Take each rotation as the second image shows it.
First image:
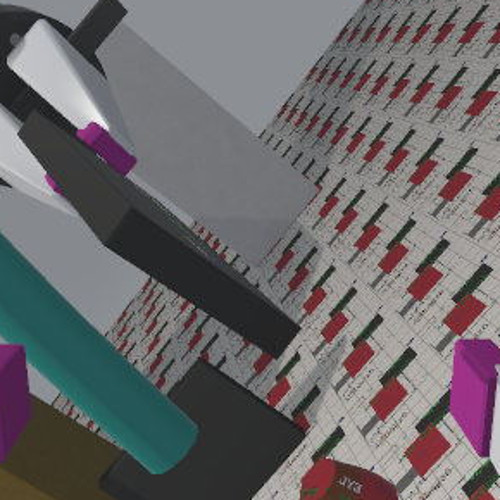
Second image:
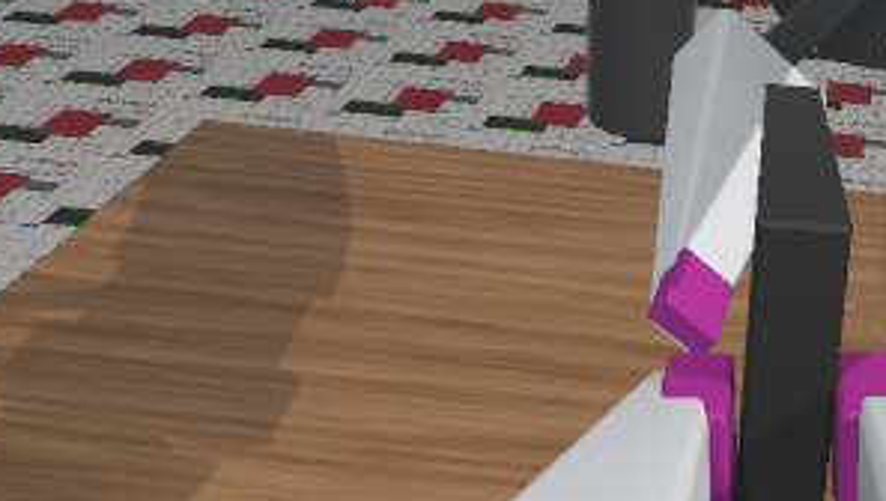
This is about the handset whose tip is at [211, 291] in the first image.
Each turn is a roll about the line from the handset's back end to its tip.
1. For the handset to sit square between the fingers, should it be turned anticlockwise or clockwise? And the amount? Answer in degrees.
anticlockwise, 5 degrees
